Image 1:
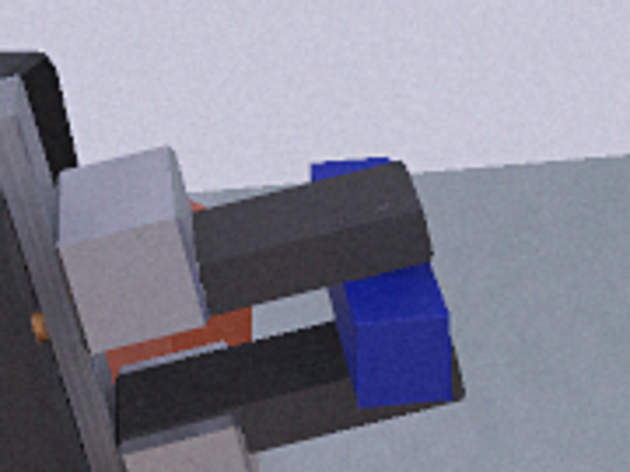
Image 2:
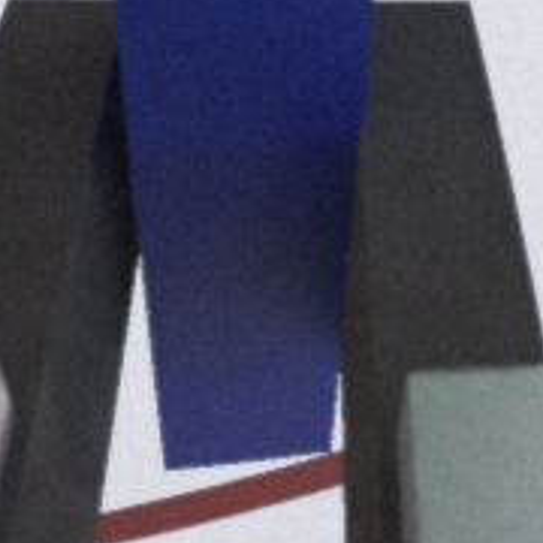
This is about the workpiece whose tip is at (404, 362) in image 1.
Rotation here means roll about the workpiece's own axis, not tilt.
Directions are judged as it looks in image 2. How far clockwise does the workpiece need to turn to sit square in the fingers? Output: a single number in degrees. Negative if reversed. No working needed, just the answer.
10
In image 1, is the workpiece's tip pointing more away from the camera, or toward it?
toward
